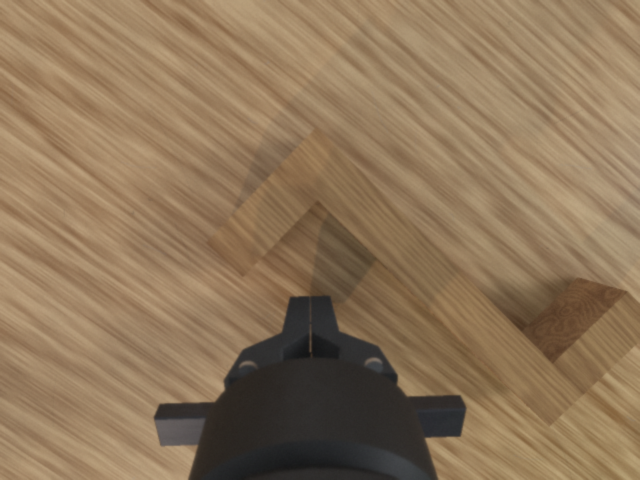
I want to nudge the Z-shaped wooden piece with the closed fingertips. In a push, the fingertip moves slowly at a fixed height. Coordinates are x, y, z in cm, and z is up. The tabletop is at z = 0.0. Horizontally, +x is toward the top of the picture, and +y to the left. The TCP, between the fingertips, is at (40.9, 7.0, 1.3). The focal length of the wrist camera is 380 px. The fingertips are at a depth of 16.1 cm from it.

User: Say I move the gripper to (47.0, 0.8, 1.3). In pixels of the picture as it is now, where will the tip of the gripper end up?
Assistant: (461, 173)

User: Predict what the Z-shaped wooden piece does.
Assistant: It slides, and turns clockwise by about 35° (seen from above).
